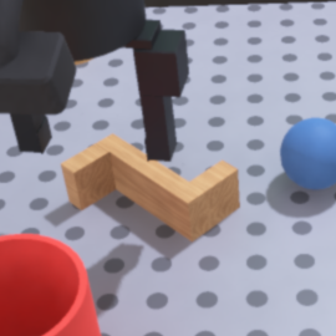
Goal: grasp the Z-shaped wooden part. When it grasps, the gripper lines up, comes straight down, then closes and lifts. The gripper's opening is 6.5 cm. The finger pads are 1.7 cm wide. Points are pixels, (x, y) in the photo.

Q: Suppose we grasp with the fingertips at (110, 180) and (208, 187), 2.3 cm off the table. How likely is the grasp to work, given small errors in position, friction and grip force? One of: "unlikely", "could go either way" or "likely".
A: unlikely
